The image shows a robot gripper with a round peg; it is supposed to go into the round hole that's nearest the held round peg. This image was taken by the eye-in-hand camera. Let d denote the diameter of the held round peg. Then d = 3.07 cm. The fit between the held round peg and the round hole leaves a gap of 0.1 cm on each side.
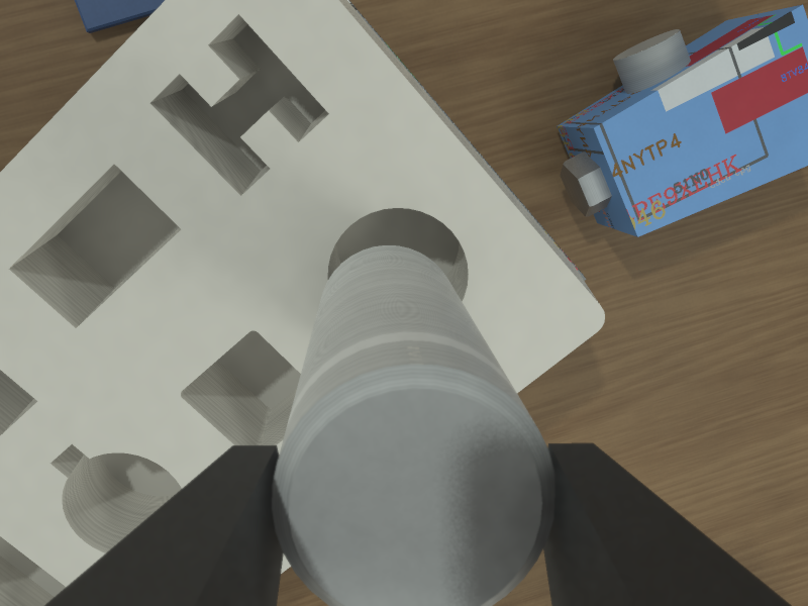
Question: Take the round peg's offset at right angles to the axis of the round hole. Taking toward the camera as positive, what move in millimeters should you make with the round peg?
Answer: 6 mm
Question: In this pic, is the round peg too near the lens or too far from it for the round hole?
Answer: Too far
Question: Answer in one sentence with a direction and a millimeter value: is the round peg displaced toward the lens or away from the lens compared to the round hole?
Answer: It is displaced 6 mm away from the lens.
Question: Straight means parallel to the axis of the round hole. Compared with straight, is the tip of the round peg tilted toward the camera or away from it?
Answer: The tip is tilted 9° away from the camera.
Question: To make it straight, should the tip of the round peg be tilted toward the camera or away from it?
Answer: The tip should be tilted 9° toward the camera.
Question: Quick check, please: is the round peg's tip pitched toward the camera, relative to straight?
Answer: No
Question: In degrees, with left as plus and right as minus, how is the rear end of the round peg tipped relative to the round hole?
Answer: -2°
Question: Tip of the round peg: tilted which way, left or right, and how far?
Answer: 2° to the left
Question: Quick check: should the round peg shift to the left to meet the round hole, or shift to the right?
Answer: It should shift to the right.
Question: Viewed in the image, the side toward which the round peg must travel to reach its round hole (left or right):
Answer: Right
